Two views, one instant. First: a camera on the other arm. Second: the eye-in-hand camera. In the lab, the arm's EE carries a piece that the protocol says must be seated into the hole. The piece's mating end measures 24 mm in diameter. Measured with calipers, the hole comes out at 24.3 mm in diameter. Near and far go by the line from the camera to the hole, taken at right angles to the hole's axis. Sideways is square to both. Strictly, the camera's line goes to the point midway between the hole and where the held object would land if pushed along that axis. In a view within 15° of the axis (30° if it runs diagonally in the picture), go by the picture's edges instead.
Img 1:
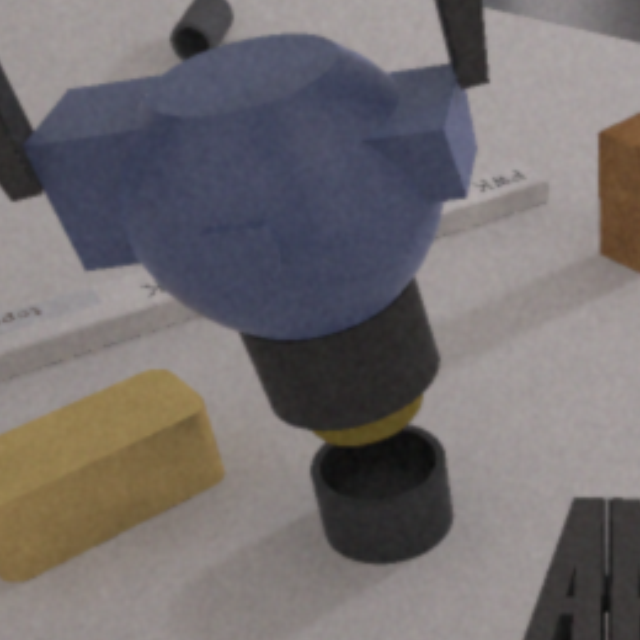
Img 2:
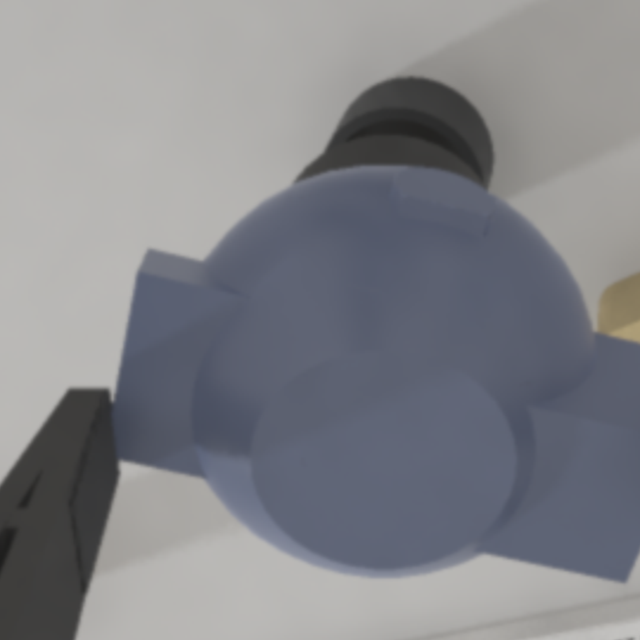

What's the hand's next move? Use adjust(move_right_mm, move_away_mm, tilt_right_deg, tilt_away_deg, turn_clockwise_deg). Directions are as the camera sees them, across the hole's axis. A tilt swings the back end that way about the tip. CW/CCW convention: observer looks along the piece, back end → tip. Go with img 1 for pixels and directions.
adjust(0.3, 1.1, 8, -2, 0)
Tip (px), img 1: [367, 410]
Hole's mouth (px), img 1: [378, 462]
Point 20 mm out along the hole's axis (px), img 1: [363, 383]
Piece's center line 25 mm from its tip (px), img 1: [327, 302]
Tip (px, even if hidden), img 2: [389, 218]
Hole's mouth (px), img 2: [400, 190]
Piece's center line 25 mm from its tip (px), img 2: [387, 294]
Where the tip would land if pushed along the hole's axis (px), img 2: [402, 184]
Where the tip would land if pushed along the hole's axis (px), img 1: [377, 465]
